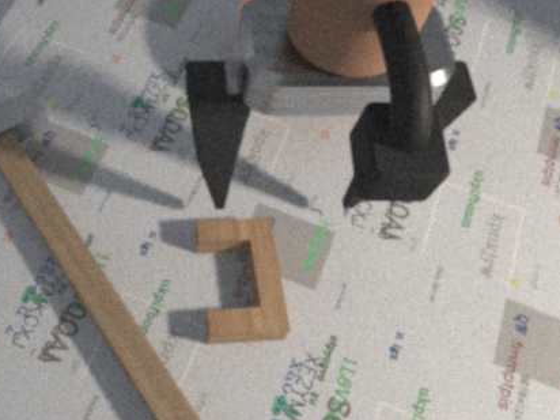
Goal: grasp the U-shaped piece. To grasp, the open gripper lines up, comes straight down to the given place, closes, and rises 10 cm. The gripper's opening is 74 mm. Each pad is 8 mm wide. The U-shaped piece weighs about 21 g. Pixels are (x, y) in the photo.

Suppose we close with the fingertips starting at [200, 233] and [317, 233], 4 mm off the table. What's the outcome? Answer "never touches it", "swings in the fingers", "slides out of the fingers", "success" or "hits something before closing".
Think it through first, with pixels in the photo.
Way in: a finger hits the U-shaped piece at [198, 227].
Answer: hits something before closing
